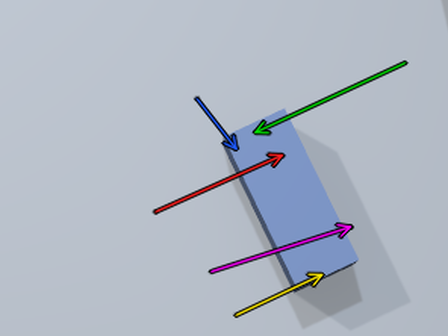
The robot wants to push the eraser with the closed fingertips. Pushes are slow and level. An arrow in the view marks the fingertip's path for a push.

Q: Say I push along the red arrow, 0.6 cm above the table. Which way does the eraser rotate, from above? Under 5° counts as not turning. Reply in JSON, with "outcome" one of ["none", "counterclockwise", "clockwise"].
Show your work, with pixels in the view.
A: The push goes from (155, 211) to (282, 155).
In the view, it goes mostly right.
The center of mass is at (289, 201).
The push's line passes above the center of mass.
Pushing right, above the center of mass, turns it clockwise.
Answer: {"outcome": "clockwise"}
